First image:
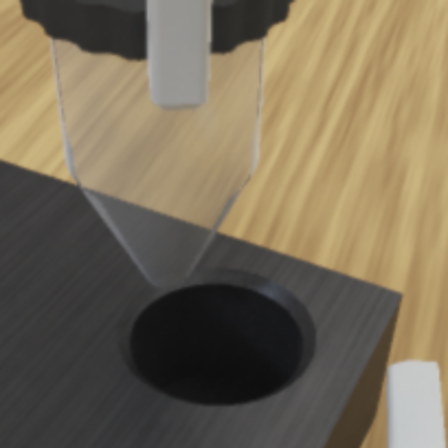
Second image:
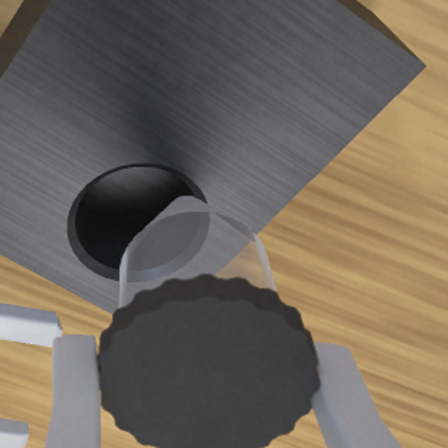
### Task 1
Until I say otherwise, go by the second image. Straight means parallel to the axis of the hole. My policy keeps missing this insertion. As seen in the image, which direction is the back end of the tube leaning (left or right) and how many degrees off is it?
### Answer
Left, 4 degrees
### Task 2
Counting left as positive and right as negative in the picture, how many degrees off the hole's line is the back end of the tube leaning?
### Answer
4°
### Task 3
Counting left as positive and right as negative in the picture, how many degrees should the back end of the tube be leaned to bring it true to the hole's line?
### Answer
-4°
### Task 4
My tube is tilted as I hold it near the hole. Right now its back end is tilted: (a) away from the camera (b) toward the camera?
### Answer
b
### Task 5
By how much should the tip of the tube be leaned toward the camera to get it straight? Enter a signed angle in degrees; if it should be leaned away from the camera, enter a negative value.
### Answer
3°
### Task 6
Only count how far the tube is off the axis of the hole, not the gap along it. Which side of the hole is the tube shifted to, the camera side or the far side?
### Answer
The camera side, 4.8 mm.
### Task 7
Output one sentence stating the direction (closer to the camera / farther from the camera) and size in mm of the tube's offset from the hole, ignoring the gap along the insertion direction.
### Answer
The tube is 4.8 mm closer to the camera.
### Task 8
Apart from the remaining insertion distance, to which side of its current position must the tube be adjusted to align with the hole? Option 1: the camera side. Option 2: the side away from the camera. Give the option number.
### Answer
2
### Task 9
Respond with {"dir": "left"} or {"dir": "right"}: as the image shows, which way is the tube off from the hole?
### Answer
{"dir": "right"}
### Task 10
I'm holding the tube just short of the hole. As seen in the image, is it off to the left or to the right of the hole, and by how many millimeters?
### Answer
To the right, 11.3 mm
